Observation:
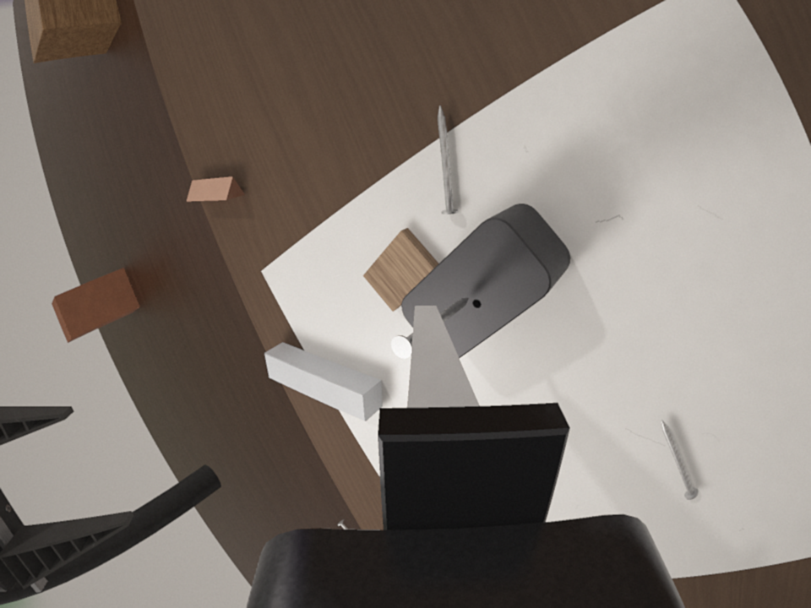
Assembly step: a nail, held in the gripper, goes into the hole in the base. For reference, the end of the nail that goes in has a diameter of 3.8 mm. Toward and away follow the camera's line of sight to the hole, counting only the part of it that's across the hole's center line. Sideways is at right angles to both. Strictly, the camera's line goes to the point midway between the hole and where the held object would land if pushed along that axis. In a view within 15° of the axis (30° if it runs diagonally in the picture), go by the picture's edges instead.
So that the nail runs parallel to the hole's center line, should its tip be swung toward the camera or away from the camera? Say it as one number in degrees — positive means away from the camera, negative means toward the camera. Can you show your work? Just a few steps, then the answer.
If it were straight, the nail would be seen about 34° from end-on
It's seen about 32° from end-on
Its tail end leans 34 - 32 = 2° toward the camera, so its tip points away from the camera
So: -2
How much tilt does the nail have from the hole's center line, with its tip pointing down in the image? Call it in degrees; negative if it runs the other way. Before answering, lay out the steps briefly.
Tip at (468, 298)
50 mm back along its center line: (405, 344)
If it were straight, that would be at (405, 348)
The difference has a component of 3.5 px up in the image
At about 2.88 px/mm, that's 3.5 / 2.88 = 1.2 mm
Its tail end leans asin(1.2 / 50) = 1° that way, so its tip points down in the image
So: 1
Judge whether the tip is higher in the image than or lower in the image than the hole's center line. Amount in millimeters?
Higher, 4.3 mm
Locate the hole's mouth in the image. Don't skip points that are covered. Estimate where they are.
(476, 303)
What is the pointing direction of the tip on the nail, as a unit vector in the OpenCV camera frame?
[0.55, -0.33, 0.77]
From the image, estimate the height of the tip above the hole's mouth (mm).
1.2 mm
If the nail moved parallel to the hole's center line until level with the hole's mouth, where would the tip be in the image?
(469, 297)
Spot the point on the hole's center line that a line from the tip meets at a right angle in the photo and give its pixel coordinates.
(475, 304)
